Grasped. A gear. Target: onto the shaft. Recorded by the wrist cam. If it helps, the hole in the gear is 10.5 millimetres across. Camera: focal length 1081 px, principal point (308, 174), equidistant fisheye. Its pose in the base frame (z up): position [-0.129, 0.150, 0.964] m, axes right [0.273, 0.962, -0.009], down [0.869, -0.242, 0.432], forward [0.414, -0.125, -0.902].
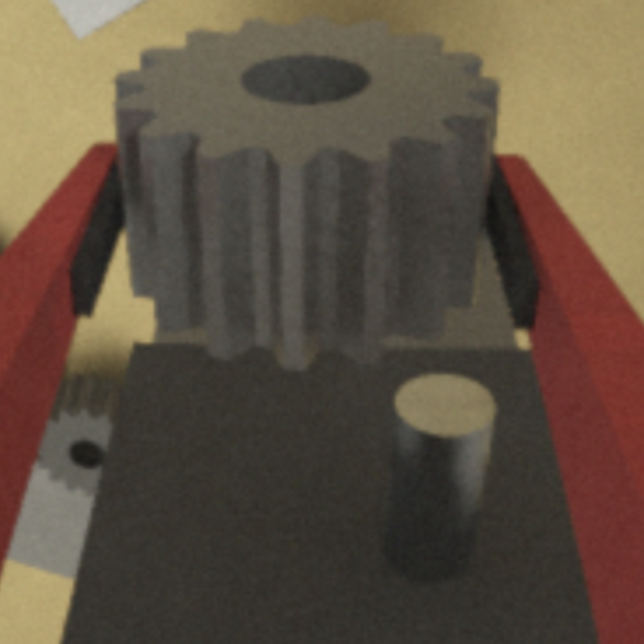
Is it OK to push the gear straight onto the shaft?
No. Shift the gear 14 mm to the right and 6 mm further from the camera. Then guide it straight on.
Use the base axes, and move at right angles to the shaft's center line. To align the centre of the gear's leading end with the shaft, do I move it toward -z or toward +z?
-z
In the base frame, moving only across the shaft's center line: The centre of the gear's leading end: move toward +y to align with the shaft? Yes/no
Yes
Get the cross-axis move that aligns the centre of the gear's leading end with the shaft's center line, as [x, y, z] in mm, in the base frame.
[4.1, 13.7, -5.0]
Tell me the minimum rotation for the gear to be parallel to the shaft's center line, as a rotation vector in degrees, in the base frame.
[-1, -2, -1]
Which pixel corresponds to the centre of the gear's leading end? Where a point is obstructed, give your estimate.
(306, 261)
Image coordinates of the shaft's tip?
(445, 403)
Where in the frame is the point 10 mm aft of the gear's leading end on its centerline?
(306, 158)
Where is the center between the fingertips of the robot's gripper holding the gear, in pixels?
(308, 163)
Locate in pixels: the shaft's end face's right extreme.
(495, 406)
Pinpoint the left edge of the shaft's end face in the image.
(395, 401)
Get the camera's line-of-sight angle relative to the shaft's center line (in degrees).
53°
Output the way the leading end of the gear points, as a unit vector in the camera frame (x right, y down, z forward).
[0.00, 0.89, 0.46]
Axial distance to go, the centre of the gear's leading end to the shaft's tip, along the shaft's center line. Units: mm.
19 mm
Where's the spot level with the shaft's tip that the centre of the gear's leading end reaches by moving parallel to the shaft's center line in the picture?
(303, 433)
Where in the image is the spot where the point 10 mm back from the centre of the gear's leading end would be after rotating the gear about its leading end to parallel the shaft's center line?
(308, 157)
